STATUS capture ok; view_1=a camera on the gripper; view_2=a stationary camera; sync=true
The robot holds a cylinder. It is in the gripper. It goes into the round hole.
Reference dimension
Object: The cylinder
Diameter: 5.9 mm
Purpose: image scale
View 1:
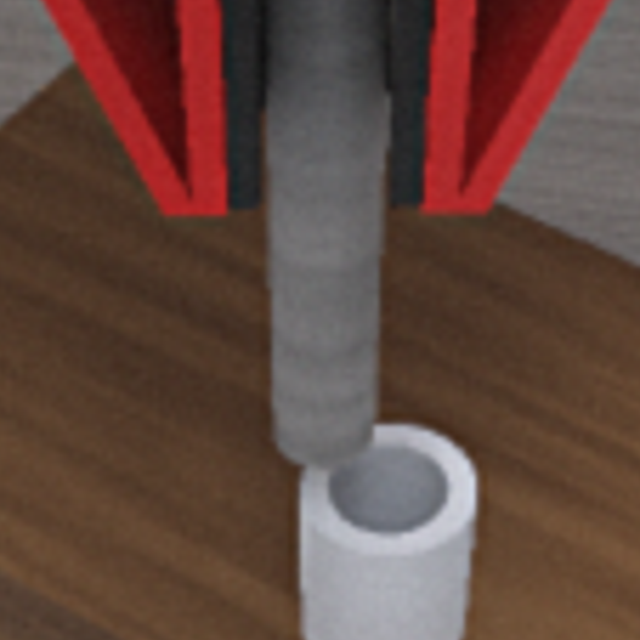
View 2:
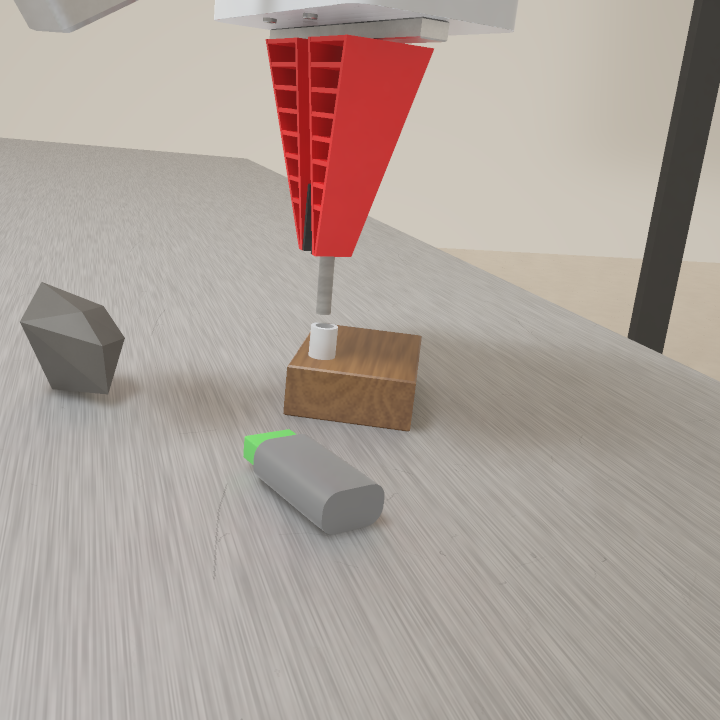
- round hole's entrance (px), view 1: (388, 488)
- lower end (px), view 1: (324, 430)
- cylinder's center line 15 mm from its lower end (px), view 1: (325, 231)
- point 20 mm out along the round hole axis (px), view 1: (400, 222)
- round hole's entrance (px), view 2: (324, 325)
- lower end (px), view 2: (323, 313)
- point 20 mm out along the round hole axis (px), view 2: (329, 275)
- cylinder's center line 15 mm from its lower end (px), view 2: (325, 275)
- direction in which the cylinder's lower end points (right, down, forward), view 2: [-0.08, 0.96, 0.28]
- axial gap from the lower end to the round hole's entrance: 4.0 mm
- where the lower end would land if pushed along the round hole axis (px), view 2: (322, 323)
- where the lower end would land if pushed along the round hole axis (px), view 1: (323, 477)
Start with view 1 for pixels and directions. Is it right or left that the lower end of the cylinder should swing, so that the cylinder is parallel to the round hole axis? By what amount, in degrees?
0 deg
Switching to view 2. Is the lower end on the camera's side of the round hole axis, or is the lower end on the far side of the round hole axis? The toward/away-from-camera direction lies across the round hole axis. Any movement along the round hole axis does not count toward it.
far side
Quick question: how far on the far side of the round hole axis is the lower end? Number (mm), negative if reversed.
3.8
